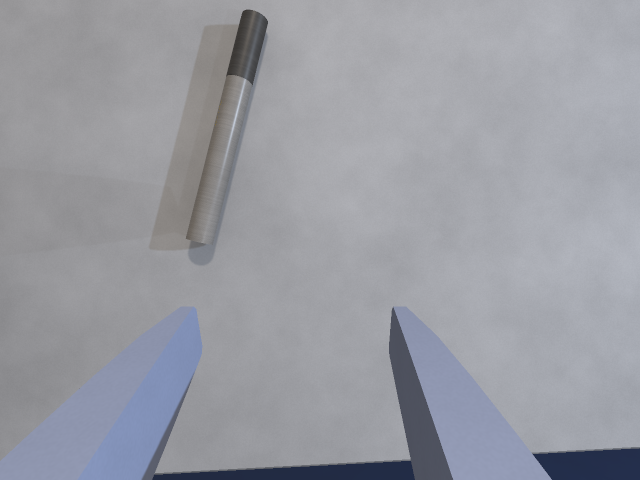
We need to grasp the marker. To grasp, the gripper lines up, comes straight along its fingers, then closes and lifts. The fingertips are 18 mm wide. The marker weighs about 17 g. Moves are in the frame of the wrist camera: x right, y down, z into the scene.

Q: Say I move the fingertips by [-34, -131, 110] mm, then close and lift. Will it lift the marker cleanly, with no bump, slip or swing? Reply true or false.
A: true

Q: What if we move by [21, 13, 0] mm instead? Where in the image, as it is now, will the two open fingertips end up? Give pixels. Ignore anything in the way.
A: [266, 368] and [457, 369]

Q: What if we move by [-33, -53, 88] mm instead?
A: [190, 196] and [300, 195]

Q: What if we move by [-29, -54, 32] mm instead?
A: [152, 175] and [302, 174]

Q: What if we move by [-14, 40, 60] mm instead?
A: [210, 381] and [337, 382]
